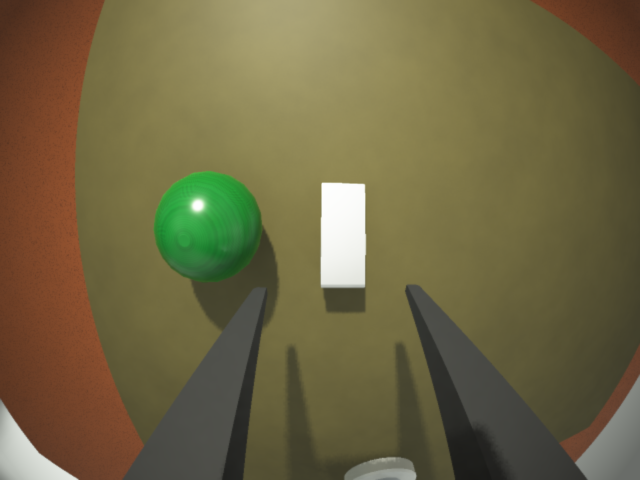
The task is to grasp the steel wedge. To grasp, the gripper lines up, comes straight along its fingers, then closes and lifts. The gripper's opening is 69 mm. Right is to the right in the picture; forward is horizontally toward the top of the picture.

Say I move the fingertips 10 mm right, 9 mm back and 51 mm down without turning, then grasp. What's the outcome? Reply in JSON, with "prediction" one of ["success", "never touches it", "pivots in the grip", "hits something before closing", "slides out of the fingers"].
{"prediction": "success"}

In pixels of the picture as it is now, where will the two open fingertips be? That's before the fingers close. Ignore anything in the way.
(295, 270) and (396, 268)

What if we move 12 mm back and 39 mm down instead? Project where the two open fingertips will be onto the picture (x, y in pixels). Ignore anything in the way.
(278, 281) and (385, 280)

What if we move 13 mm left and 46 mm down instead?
(258, 260) and (365, 259)

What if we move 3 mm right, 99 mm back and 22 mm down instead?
(288, 398) and (382, 394)

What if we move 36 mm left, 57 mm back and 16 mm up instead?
(209, 390) and (333, 396)
